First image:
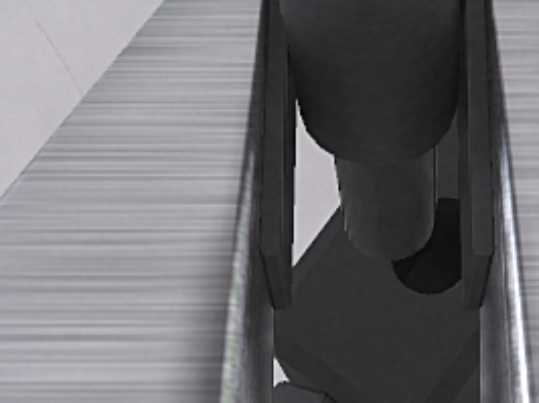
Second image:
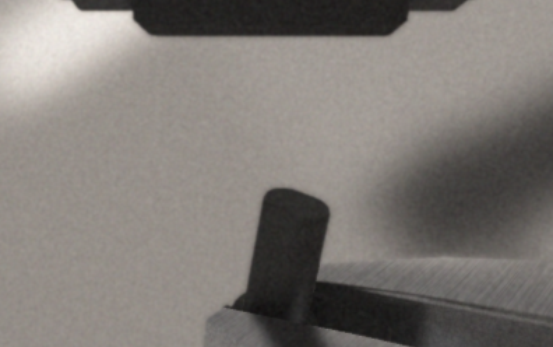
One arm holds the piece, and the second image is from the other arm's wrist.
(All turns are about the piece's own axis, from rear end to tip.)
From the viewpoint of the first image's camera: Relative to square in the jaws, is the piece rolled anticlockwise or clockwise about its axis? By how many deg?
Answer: clockwise, 8°
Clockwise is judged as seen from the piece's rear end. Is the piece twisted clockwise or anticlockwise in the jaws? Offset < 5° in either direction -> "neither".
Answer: clockwise
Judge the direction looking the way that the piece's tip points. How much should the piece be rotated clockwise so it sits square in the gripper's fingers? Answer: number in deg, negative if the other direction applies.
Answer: -8
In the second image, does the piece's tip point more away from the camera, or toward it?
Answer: toward
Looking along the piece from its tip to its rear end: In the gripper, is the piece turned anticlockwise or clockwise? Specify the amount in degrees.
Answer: anticlockwise, 8°
